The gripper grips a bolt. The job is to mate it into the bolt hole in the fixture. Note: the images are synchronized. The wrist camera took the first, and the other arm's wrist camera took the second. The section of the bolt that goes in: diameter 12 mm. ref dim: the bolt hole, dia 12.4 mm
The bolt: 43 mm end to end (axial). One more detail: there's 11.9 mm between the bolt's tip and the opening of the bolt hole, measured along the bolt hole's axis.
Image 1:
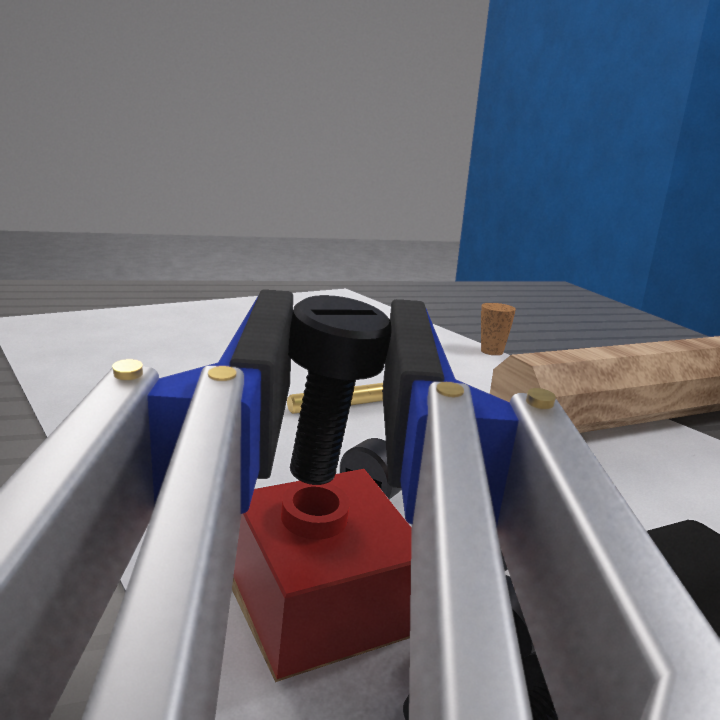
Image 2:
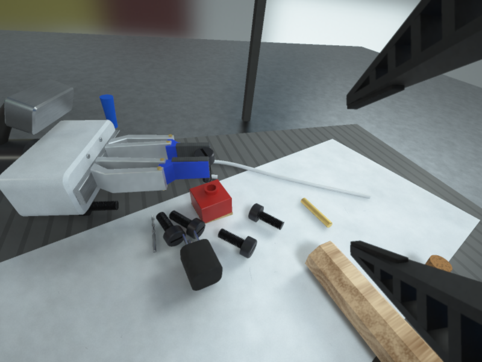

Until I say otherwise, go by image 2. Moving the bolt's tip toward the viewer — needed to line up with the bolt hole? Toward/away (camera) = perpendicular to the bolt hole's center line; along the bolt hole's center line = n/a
Yes
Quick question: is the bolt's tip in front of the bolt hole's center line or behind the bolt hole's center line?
Behind
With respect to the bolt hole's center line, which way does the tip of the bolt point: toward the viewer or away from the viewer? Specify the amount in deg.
4 degrees away
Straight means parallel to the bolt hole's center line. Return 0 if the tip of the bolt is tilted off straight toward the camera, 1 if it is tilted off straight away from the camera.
1
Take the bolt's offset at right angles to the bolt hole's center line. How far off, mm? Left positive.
4.0 mm
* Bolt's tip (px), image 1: (312, 471)
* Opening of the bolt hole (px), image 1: (316, 500)
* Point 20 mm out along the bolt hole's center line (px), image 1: (323, 436)
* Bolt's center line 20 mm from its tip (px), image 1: (326, 402)
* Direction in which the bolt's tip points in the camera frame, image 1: [-0.20, 0.89, 0.41]
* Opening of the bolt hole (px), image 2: (211, 187)
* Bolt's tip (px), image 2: (207, 179)
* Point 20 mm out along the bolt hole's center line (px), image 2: (210, 175)
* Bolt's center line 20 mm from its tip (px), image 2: (205, 167)
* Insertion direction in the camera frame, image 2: [-0.01, 0.75, 0.66]
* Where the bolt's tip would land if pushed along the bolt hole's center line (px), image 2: (207, 186)
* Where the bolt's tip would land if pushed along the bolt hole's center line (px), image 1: (308, 510)
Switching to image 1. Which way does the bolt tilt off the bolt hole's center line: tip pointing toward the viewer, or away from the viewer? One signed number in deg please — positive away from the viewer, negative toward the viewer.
0
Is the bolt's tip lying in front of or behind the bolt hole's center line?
In front
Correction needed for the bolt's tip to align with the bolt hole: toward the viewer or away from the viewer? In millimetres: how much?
4.2 mm away
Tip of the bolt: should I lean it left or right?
Right.
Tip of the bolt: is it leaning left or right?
Left.
